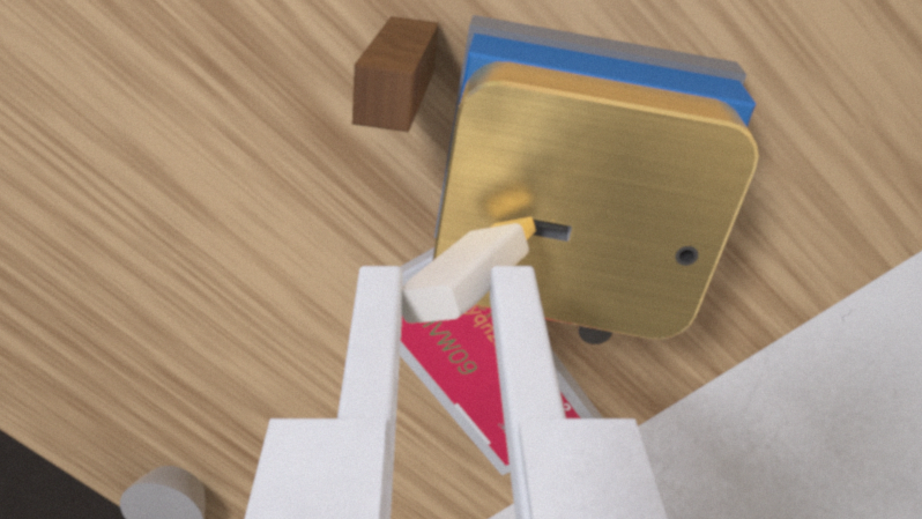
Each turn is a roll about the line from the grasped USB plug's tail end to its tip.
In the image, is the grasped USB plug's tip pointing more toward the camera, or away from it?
Away

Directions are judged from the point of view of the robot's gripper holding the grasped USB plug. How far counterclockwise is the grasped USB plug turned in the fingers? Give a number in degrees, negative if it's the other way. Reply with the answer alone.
+21

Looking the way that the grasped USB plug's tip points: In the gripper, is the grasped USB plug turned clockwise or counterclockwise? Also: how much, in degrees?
Counterclockwise, 21°
